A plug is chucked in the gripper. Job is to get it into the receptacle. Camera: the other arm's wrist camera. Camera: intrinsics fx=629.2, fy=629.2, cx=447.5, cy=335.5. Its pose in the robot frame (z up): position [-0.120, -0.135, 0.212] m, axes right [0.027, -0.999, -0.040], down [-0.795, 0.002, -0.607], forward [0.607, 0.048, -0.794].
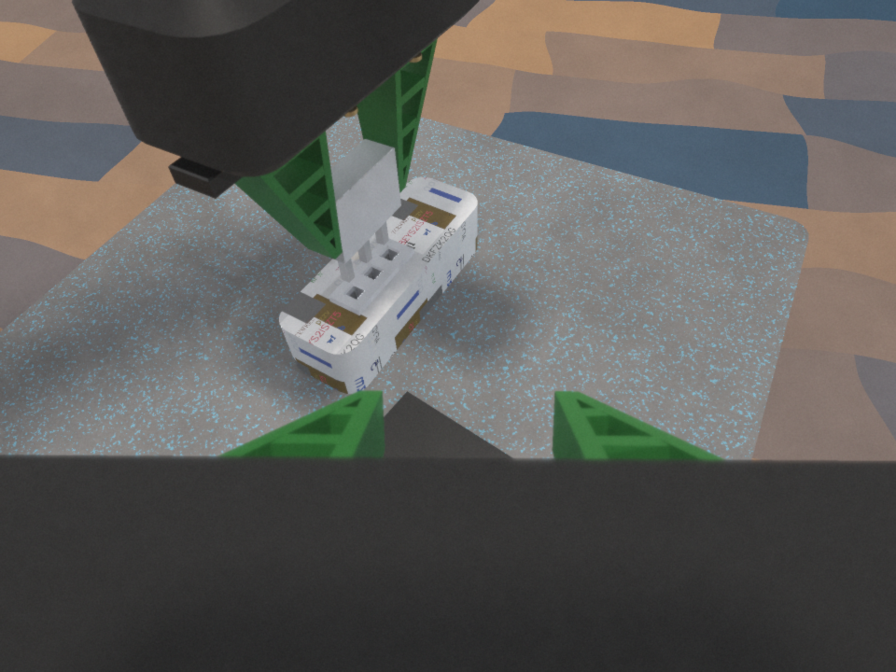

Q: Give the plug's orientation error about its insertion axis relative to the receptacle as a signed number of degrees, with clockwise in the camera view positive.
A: -1.9°
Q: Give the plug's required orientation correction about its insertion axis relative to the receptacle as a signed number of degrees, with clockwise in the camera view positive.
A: 1.9°
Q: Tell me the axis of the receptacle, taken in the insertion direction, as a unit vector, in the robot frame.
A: [0.00, 0.00, -1.00]
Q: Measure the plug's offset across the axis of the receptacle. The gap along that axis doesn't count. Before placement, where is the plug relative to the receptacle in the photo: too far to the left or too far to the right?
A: It's too far to the left.
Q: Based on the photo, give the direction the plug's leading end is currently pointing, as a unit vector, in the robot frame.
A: [-0.05, 0.00, -1.00]
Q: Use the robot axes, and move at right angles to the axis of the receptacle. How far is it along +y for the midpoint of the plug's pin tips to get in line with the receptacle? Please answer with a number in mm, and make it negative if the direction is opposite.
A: -1.6
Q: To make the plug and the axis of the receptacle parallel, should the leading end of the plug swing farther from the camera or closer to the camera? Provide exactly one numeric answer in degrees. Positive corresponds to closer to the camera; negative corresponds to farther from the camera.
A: -2.5
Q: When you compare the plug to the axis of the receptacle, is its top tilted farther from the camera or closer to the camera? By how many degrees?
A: 2.5° farther
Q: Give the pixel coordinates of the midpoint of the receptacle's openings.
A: (372, 271)
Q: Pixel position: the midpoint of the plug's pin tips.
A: (366, 259)
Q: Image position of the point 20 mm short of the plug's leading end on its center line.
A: (358, 219)
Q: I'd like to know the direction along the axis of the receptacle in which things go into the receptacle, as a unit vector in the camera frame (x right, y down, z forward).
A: [0.04, 0.61, 0.79]
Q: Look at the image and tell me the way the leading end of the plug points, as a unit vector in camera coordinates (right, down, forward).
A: [0.04, 0.64, 0.77]
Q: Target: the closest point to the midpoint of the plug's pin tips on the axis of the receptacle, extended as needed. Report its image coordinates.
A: (370, 259)
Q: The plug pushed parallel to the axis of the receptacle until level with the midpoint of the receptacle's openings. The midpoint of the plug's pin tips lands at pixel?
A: (368, 272)
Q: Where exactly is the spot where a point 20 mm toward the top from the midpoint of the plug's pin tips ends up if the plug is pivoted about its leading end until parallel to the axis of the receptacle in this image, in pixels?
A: (358, 221)
